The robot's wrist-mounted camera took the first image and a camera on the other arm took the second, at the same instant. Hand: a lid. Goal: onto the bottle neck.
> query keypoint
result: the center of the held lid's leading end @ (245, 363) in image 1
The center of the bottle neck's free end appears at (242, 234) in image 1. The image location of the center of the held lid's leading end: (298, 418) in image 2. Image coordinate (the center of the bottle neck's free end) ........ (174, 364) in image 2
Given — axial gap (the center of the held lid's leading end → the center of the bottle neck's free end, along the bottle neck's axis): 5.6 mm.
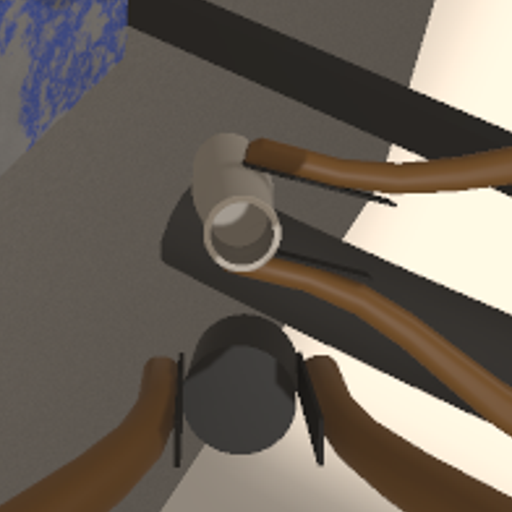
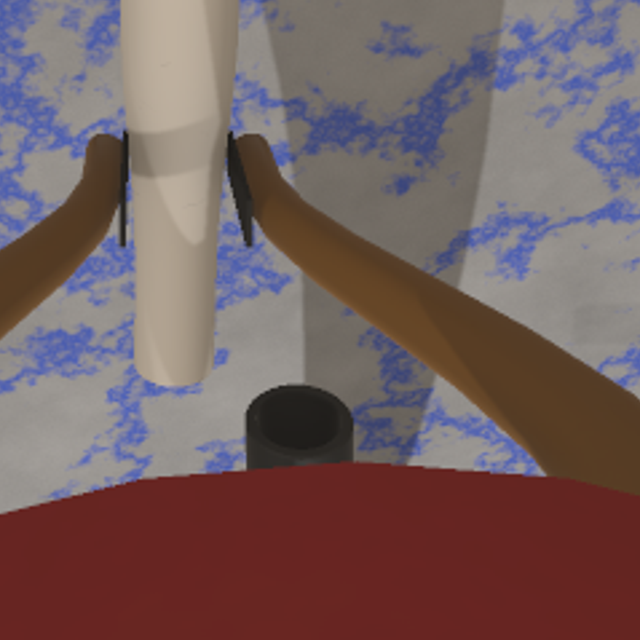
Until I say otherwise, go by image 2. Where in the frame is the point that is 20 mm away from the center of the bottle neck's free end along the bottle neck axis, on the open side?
(172, 475)
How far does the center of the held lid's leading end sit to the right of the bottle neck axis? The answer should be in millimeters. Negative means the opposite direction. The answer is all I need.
19.1
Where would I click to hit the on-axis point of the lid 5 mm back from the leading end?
(299, 445)
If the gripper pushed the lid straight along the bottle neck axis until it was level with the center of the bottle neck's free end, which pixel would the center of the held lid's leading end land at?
(300, 386)
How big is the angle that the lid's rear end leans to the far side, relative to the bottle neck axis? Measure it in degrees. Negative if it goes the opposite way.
5
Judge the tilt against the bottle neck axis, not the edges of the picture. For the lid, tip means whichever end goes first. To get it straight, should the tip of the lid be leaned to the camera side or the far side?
Lean it 5° to the far side.
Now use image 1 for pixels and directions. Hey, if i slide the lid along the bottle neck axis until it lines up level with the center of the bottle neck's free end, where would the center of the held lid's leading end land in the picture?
(243, 353)
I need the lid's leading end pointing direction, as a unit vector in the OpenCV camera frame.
[0.08, -0.20, 0.98]
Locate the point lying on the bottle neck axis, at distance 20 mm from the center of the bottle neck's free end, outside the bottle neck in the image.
(247, 258)
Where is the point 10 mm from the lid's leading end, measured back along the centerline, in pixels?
(241, 386)
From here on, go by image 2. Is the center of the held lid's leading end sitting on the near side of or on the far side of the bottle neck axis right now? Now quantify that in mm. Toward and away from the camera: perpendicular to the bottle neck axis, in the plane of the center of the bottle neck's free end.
3.6 mm to the near side
